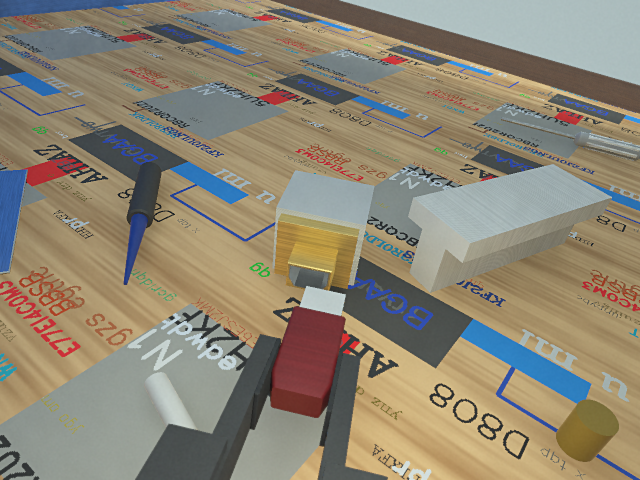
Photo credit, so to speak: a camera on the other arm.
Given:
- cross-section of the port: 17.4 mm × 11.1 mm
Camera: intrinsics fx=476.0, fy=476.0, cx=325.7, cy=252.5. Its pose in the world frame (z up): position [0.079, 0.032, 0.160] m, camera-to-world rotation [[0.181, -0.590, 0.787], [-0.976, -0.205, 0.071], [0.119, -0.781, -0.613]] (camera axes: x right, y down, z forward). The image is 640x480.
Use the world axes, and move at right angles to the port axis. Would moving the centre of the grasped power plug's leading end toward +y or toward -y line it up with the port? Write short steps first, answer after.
Move to the right ≈ -9.5 mm, along [0.00, -0.99, -0.11]
Move further from the camera ≈ 2.0 mm, along [0.00, 0.11, -0.99]
y: -9.5 × -0.99 + 2.0 × 0.11 = 9.6 mm
=> +y
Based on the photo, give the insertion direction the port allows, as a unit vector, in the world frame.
[1.00, 0.00, 0.00]
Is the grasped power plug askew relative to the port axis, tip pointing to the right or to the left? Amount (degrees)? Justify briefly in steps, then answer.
Tip at x=324, y=299
50 mm back along its center line: x=298, y=394
If it were straight, that would be at x=298, y=394
The difference has a component of 0.0 px to the right
At about 2.87 px/mm, that's 0.0 / 2.87 = 0.0 mm
Its tail end leans asin(0.0 / 50) = 0° that way
=> 0 degrees
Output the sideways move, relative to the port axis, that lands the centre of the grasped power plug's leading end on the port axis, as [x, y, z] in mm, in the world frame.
[0.0, 9.7, -0.9]
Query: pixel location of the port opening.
x=308, y=279
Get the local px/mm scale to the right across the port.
2.2
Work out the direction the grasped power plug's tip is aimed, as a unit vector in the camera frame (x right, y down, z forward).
[0.18, -0.59, 0.79]
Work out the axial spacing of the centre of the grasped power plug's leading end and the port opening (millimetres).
11.5
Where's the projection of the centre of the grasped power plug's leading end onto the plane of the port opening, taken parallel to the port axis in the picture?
x=329, y=282
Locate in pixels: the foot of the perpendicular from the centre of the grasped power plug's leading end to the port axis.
x=302, y=295
